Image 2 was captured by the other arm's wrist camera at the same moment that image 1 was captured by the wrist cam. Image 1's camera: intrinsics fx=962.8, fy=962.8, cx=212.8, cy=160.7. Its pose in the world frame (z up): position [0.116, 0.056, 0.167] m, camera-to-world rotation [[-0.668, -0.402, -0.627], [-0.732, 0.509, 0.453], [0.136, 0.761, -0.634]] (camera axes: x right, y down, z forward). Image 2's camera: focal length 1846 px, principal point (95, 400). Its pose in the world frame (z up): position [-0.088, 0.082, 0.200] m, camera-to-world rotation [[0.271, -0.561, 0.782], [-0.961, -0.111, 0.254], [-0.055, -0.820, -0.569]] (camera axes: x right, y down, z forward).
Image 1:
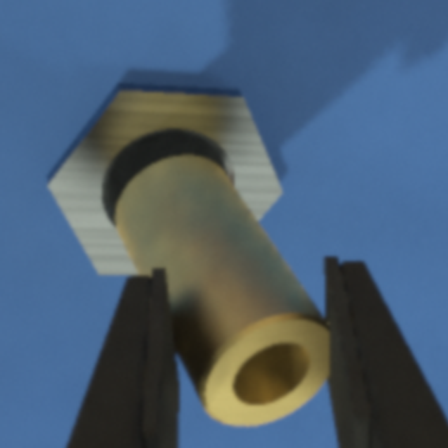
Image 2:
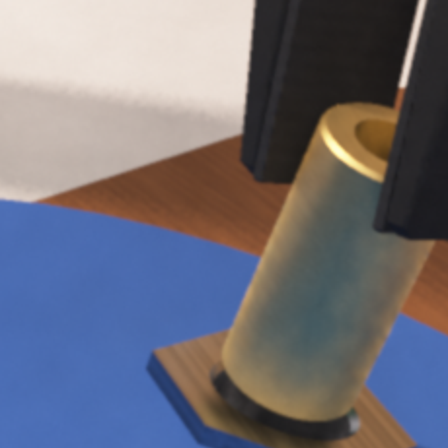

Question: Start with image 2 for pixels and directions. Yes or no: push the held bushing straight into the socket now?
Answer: No. Tilt the held bushing's tail end 2° to the left and 11° further from the camera, pivoting on its tip. Move the held bushing 0.6 mm further from the camera. Then guide it straight in.
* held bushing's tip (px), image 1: (174, 207)
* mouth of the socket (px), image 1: (169, 189)
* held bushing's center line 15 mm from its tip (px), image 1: (226, 296)
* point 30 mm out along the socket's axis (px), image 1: (229, 367)
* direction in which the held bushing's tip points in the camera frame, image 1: [-0.36, -0.53, 0.77]
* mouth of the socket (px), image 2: (284, 397)
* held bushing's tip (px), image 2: (289, 373)
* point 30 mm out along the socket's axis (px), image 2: (404, 104)
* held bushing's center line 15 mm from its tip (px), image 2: (348, 244)
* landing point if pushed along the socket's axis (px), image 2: (279, 398)
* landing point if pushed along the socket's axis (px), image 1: (170, 194)
